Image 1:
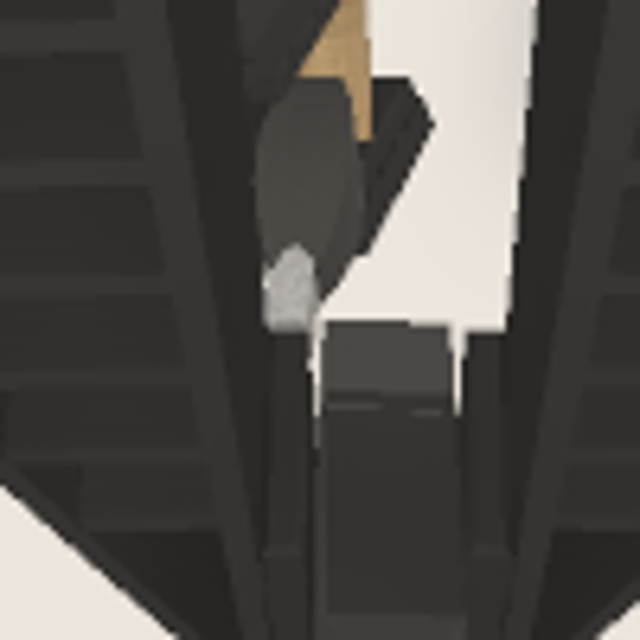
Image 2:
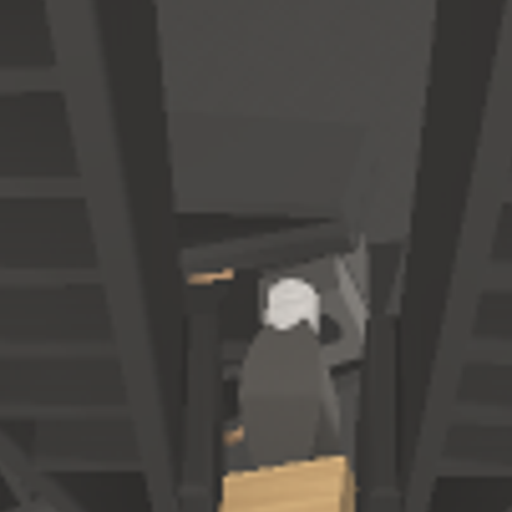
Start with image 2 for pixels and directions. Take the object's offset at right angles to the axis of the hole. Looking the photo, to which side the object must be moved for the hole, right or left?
Right

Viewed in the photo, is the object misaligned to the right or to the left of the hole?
Left

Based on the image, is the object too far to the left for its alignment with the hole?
Yes

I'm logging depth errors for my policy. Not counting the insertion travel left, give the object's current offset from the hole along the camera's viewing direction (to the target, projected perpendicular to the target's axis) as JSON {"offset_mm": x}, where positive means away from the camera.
{"offset_mm": -5.5}

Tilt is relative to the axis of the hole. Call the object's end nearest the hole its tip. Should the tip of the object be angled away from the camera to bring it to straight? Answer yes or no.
yes

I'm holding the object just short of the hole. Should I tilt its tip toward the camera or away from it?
Away from the camera.

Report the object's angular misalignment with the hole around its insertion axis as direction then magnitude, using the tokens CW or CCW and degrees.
CW 9
